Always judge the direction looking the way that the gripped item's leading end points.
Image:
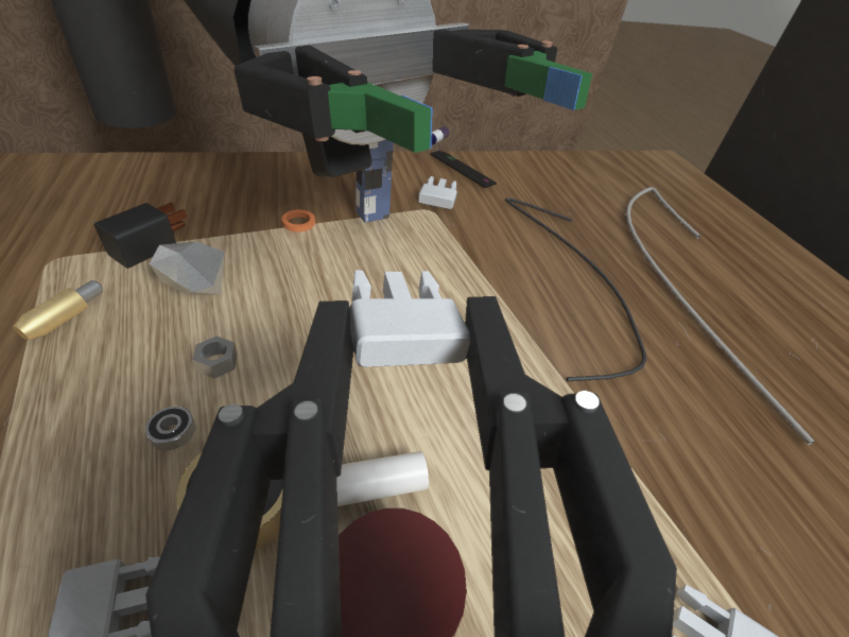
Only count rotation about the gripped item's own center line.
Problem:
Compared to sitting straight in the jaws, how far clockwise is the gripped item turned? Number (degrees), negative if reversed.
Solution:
9

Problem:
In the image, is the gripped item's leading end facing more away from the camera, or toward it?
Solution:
Away
